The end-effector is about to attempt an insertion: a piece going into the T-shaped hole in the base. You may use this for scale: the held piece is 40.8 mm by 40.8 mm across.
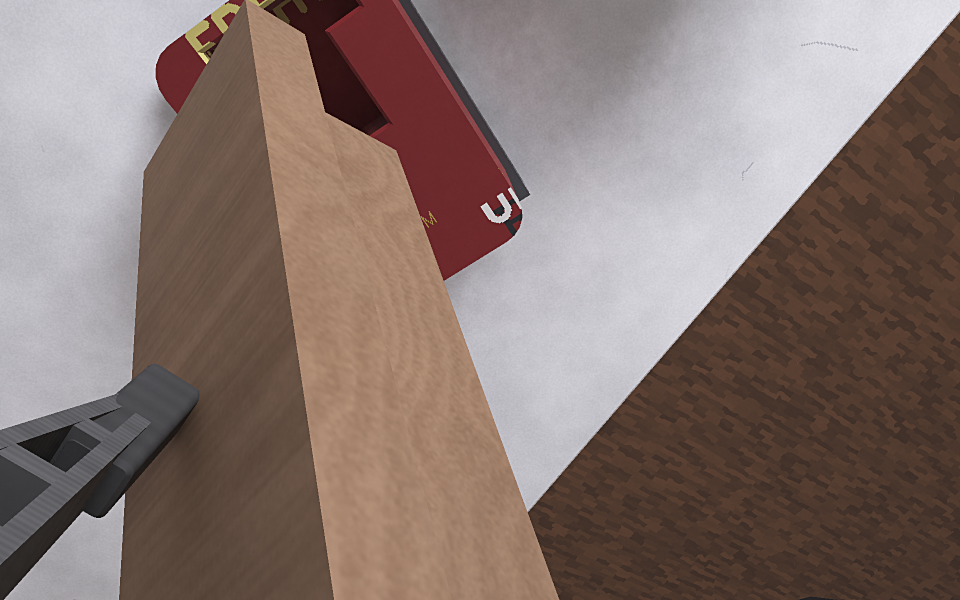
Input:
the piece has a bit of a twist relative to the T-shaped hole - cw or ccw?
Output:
ccw
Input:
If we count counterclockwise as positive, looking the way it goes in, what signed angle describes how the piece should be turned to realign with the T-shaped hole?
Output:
-20.5°
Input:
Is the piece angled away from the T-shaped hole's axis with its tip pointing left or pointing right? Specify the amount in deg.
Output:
Left, 12.0°
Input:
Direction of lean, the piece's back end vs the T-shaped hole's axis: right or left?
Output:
Right
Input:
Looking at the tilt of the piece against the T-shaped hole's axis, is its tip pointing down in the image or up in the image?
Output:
Up
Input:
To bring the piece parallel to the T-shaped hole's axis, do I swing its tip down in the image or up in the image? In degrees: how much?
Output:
Down, 20.9°
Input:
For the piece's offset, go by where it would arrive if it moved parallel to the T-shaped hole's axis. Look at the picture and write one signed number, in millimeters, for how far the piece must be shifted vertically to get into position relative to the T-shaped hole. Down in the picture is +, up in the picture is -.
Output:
-4.3 mm
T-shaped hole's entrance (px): (314, 77)
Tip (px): (290, 139)
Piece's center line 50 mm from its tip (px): (324, 318)
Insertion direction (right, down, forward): [-0.08, -0.43, 0.90]
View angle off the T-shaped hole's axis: 11.1°
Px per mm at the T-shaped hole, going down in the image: 3.8
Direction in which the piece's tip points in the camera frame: [-0.28, -0.71, 0.65]
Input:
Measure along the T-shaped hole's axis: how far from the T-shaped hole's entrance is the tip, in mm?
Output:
Hard to tell from nearly end-on: roughly 55 to 76 mm. A side view would settle it.
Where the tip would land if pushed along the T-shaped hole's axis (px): (324, 93)
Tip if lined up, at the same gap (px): (276, 118)
